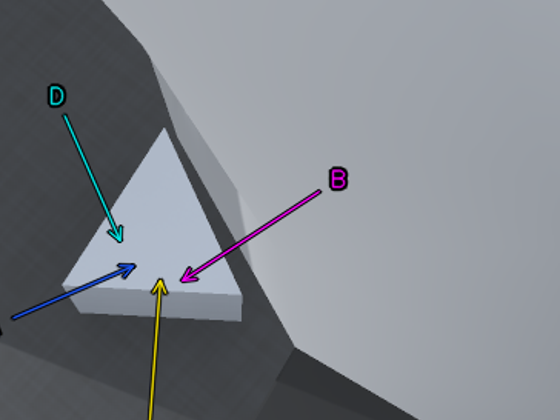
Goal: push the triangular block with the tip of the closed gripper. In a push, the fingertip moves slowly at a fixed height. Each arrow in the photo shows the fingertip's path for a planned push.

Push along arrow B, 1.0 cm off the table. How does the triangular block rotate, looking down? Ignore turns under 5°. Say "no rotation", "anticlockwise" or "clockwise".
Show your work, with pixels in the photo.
The push goes from (319, 191) to (182, 280).
In the photo, it goes mostly left.
The center of mass is at (160, 251). Projected to the push's height, it's at (161, 256).
The push's line passes below the center of mass.
Pushing left, below the center of mass, turns it clockwise.
Answer: clockwise
